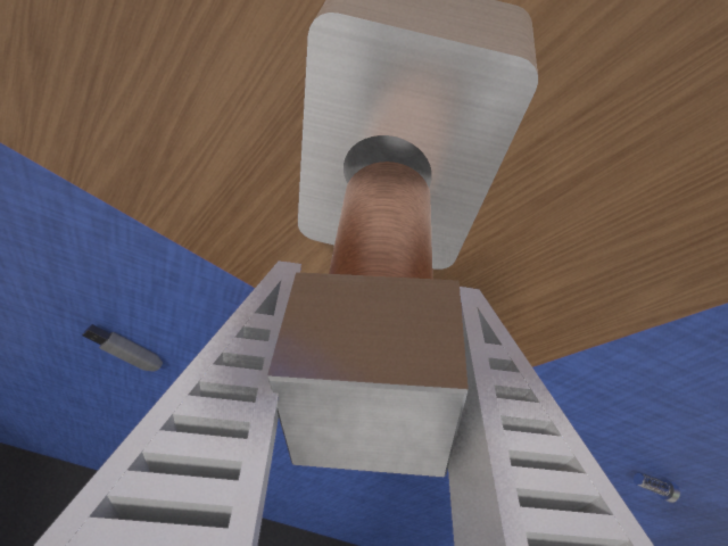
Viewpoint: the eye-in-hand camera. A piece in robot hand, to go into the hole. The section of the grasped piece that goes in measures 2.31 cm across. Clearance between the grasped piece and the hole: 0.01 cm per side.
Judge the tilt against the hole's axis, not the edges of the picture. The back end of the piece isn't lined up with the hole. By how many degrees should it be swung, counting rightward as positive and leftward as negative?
-4°
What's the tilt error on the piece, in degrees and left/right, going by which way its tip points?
4° left
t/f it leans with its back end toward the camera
true
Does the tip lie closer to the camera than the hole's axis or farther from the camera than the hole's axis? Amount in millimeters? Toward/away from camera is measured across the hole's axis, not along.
6.8 mm farther
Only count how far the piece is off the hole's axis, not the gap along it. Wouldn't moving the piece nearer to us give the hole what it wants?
Yes
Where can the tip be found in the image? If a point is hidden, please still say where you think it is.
(387, 199)
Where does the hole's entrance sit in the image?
(386, 174)
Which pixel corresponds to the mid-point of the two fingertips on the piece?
(374, 300)
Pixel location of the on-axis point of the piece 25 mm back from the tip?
(381, 262)
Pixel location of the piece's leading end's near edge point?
(395, 162)
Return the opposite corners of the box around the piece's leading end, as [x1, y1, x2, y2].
[345, 161, 430, 232]
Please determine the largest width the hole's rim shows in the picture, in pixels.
89
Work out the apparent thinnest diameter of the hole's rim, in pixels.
71
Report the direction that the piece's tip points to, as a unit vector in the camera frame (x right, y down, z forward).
[0.09, -0.69, 0.72]
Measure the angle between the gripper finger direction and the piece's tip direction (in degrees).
4
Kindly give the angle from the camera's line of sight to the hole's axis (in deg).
39
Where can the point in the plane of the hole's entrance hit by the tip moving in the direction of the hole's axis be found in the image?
(388, 195)
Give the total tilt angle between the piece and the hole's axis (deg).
8
